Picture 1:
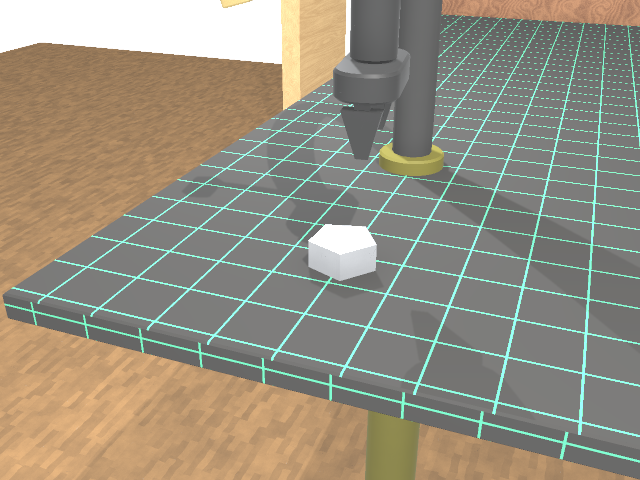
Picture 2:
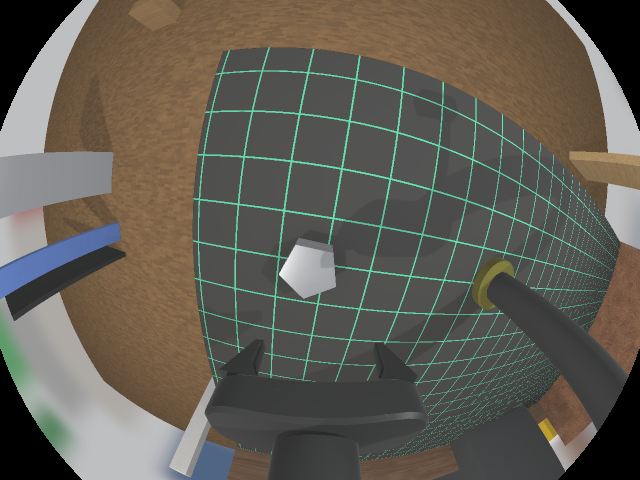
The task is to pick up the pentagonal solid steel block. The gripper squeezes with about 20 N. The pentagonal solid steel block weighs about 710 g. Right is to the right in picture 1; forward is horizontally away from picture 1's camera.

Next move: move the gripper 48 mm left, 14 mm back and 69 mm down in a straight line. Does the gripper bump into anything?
No.
